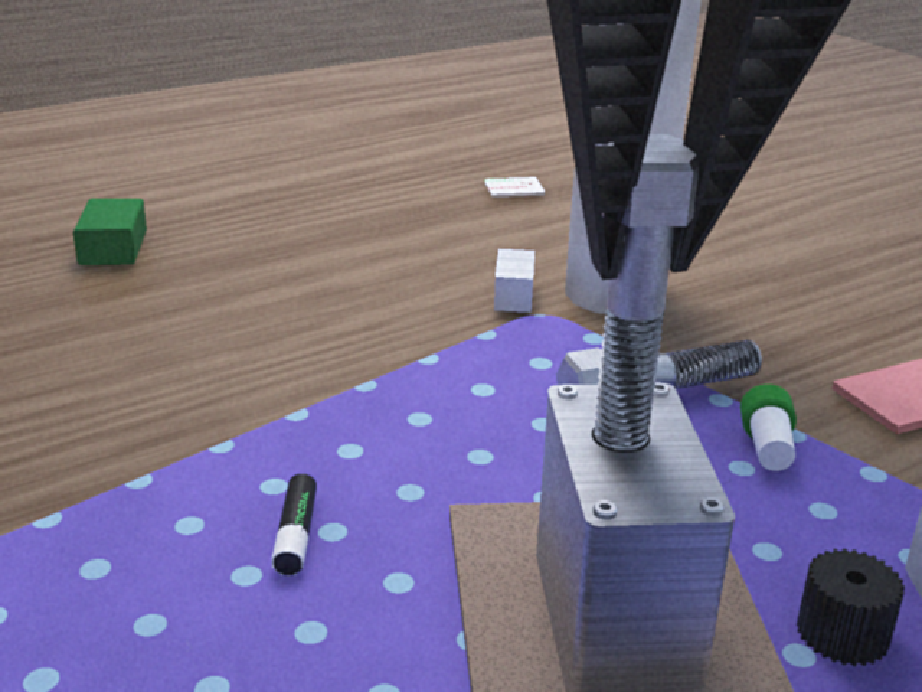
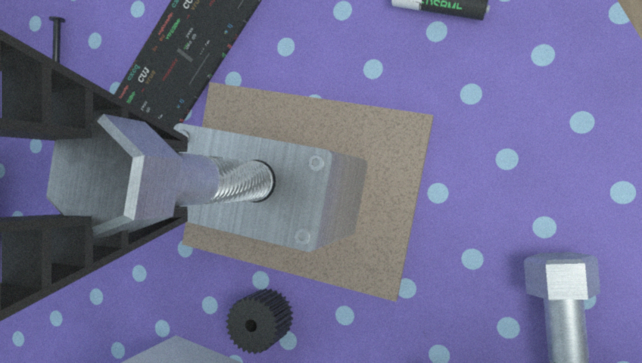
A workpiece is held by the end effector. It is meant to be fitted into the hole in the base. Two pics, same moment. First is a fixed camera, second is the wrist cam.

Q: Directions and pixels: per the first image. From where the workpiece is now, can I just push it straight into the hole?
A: Yes. It's lined up and straight, so slide it straight in.

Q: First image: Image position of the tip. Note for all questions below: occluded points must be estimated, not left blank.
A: (620, 436)

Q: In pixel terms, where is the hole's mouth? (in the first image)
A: (620, 436)

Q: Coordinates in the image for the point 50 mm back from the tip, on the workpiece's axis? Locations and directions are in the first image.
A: (638, 278)

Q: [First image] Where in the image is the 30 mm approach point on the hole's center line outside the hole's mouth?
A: (630, 344)

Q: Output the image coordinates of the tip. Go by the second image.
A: (255, 181)

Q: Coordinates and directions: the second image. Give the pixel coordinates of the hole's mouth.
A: (255, 181)

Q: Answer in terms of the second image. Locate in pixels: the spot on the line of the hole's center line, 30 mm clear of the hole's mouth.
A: (217, 180)

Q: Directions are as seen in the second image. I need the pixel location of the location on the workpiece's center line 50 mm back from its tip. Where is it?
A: (181, 179)

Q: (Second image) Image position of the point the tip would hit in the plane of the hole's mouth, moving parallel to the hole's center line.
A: (255, 181)

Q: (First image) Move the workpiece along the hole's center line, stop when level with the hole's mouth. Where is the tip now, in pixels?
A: (620, 436)
